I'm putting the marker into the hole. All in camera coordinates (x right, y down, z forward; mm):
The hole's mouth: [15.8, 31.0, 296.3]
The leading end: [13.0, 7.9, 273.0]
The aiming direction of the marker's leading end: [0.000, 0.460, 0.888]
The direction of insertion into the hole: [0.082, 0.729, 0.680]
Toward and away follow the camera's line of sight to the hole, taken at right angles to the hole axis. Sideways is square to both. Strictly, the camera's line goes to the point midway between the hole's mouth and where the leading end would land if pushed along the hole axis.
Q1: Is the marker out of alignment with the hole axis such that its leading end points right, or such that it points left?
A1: left
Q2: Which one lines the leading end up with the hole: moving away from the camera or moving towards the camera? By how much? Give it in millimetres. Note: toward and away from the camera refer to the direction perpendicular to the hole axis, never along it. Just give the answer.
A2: away, 1 mm
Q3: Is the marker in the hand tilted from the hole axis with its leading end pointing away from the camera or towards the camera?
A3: away
